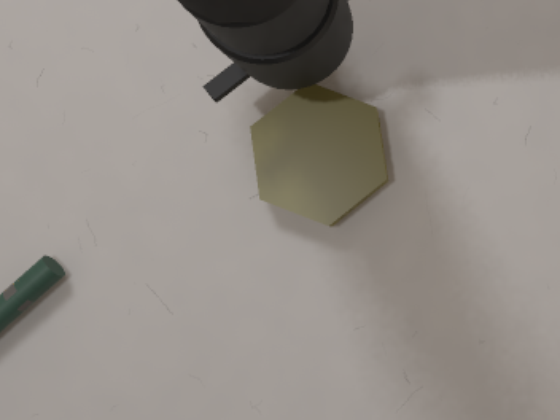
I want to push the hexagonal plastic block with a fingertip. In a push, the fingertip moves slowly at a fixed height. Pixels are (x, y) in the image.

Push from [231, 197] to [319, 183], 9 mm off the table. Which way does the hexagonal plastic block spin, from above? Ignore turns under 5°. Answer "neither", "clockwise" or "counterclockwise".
counterclockwise
